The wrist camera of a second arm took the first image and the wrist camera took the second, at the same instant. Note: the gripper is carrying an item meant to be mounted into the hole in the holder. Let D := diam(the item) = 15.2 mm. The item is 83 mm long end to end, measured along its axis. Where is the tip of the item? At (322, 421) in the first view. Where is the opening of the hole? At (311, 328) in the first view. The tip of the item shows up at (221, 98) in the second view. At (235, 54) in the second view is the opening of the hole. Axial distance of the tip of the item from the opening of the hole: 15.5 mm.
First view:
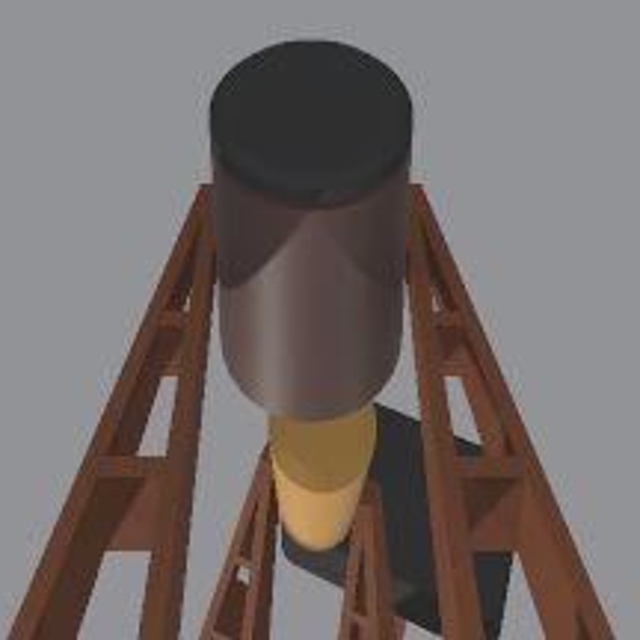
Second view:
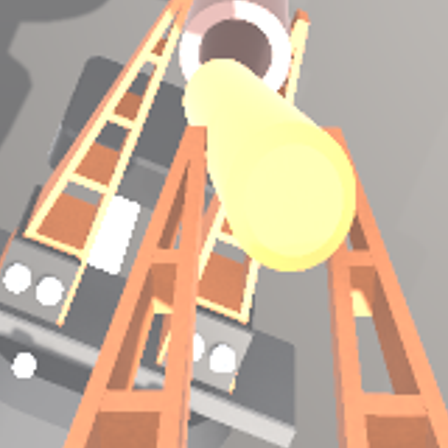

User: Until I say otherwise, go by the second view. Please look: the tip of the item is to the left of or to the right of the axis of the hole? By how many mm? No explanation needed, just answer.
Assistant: left, 2.1 mm
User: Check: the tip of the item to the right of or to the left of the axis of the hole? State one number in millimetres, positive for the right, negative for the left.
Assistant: -2.1
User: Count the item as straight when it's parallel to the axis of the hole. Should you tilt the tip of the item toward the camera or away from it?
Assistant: toward
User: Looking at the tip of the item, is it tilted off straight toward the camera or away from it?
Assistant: Away
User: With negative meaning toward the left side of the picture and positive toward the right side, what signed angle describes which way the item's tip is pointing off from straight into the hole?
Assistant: -7°
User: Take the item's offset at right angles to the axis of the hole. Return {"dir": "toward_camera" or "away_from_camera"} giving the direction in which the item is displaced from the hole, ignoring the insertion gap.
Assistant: {"dir": "away_from_camera"}
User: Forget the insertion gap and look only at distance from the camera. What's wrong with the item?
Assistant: Too far from the camera.
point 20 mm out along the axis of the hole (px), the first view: (311, 426)
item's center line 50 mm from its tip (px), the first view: (318, 477)
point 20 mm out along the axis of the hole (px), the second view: (231, 103)
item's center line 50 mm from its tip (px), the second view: (254, 144)
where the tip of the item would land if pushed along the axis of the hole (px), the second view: (225, 60)
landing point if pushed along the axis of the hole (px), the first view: (322, 343)
